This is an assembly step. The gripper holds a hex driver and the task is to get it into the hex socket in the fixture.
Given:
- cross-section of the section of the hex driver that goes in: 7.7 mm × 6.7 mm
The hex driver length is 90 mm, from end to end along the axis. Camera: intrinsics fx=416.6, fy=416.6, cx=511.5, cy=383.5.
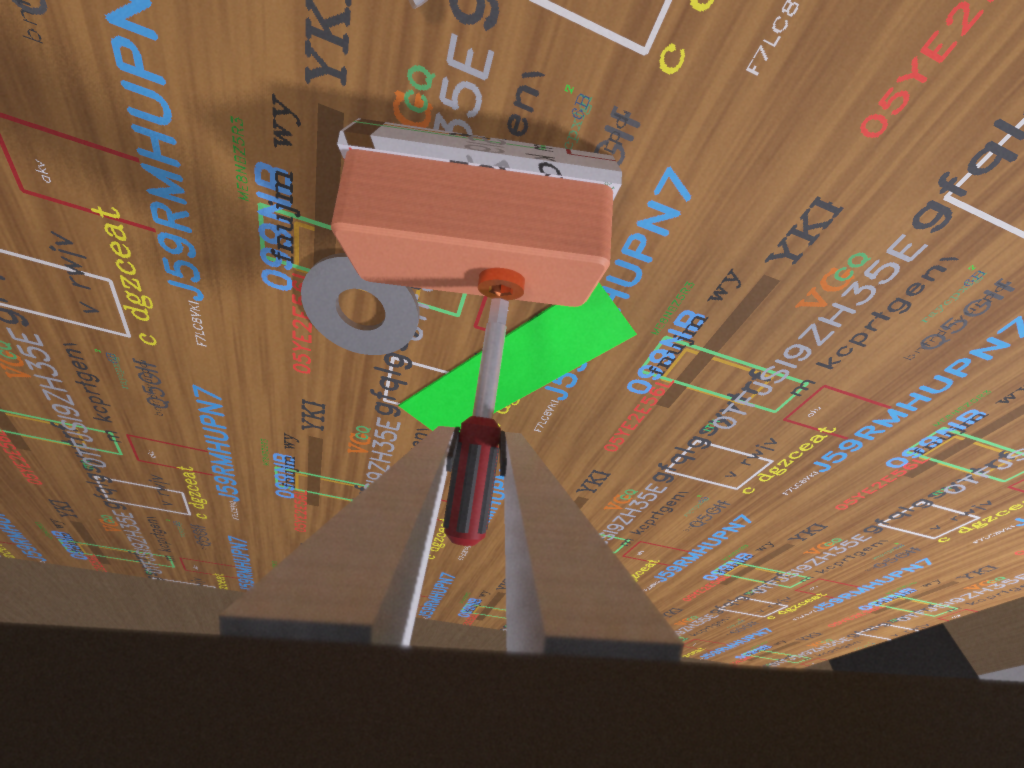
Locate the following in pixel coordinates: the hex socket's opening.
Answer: (500, 290)
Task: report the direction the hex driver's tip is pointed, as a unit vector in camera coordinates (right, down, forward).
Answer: [0.14, -0.98, 0.14]
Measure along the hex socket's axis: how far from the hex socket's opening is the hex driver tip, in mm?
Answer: 3.0 mm
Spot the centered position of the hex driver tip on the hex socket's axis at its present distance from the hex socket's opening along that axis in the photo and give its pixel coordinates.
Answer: (500, 297)
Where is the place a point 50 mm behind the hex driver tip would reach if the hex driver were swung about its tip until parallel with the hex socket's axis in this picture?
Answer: (486, 429)
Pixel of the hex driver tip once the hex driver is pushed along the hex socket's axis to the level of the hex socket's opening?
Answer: (501, 293)
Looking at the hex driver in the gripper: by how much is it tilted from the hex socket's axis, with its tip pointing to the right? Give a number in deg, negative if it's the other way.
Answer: 3
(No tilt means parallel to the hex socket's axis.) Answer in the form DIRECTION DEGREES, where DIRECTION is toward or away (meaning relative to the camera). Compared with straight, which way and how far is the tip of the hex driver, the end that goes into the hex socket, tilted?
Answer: toward 4
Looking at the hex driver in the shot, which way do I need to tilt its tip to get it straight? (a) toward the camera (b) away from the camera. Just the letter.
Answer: b
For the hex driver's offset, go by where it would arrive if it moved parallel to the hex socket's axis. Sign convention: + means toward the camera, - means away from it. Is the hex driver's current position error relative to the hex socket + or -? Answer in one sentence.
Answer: The error is -.
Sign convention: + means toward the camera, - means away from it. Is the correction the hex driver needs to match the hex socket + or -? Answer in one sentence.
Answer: The correction is +.
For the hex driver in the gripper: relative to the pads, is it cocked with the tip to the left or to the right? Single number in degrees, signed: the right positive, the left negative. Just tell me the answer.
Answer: 3
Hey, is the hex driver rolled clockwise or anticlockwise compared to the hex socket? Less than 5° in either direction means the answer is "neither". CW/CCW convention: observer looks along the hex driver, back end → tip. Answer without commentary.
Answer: neither
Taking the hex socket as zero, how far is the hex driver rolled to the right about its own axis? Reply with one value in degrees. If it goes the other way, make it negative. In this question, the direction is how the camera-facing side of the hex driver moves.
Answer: 0
